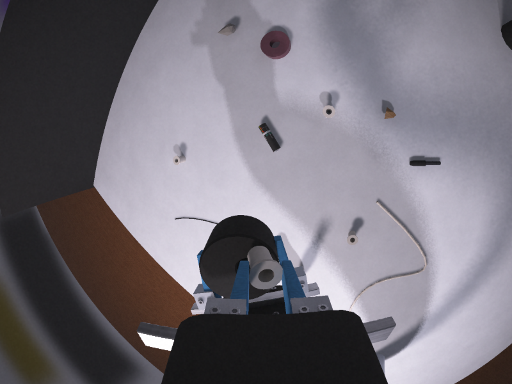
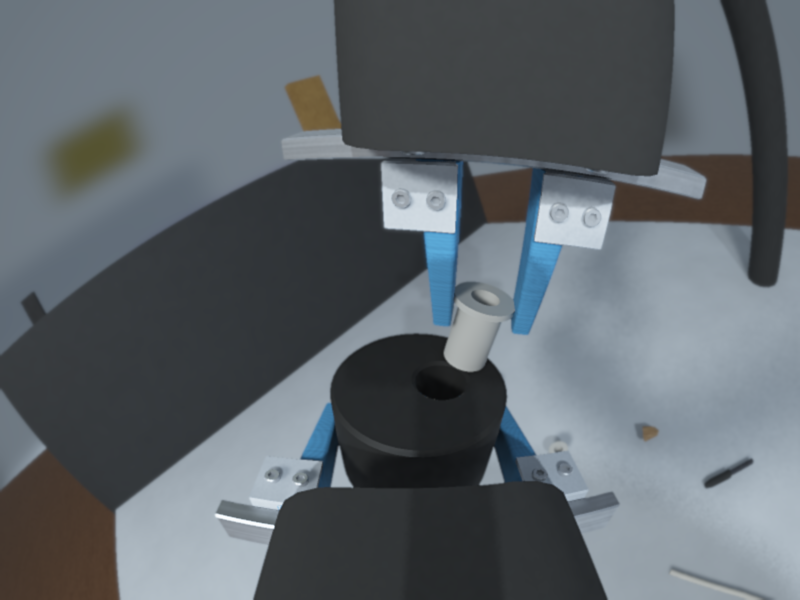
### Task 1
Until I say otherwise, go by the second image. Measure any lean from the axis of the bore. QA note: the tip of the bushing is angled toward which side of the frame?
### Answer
Left
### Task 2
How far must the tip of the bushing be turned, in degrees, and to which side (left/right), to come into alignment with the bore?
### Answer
10 degrees, right
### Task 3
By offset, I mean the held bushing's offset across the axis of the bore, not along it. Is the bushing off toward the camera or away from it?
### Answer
away
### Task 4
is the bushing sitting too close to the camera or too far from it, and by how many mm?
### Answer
too far from the camera, 10.9 mm
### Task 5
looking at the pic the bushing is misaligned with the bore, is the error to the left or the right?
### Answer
to the right
